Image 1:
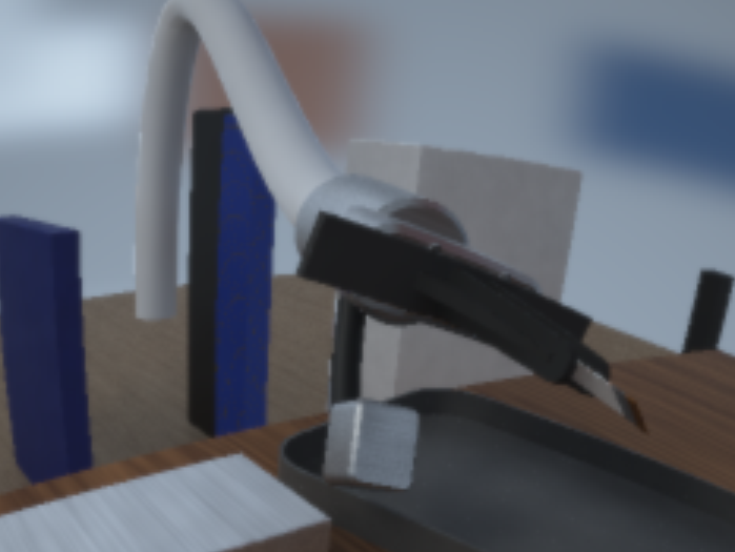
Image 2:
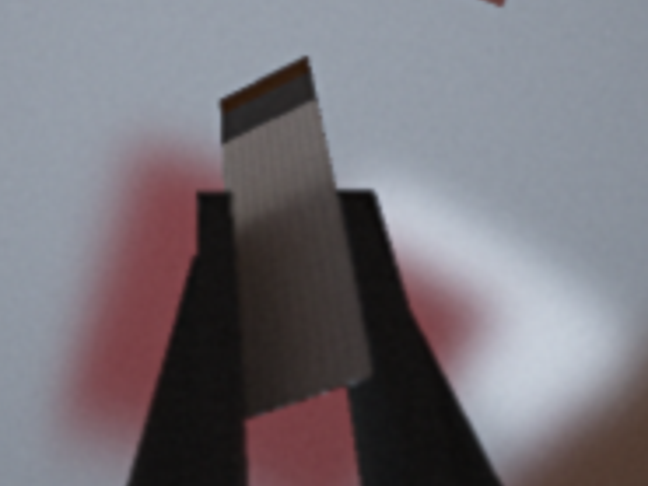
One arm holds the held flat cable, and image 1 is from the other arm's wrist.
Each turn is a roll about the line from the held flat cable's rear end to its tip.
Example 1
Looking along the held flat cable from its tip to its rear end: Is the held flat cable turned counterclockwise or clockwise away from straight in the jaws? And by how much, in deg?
32° clockwise
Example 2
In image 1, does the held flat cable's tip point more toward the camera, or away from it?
Toward
